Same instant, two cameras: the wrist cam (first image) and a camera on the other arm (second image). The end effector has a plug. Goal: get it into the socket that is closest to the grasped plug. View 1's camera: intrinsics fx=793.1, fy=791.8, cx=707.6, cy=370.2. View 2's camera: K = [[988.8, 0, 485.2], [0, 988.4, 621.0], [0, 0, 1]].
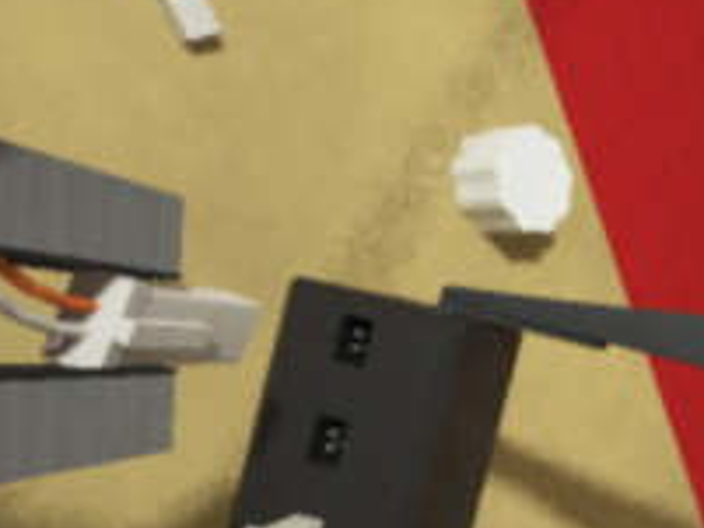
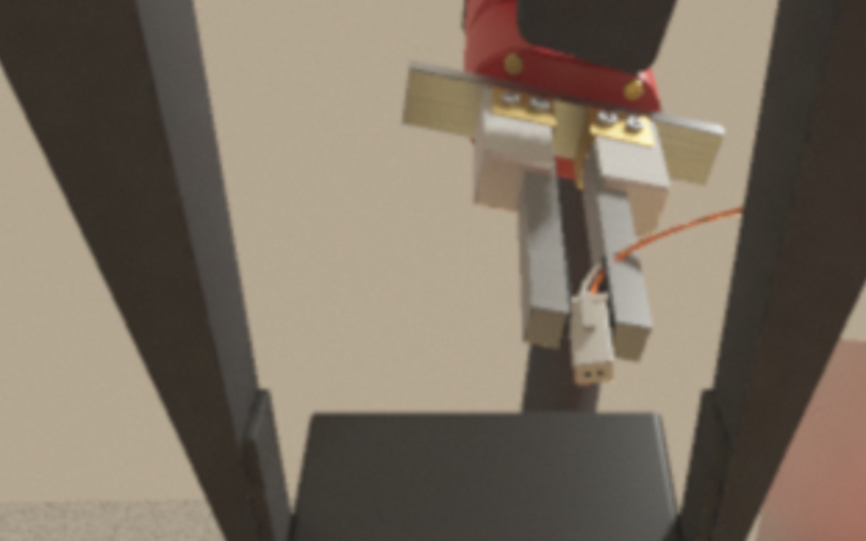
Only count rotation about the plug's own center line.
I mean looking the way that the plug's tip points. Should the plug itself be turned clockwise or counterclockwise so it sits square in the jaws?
Counterclockwise
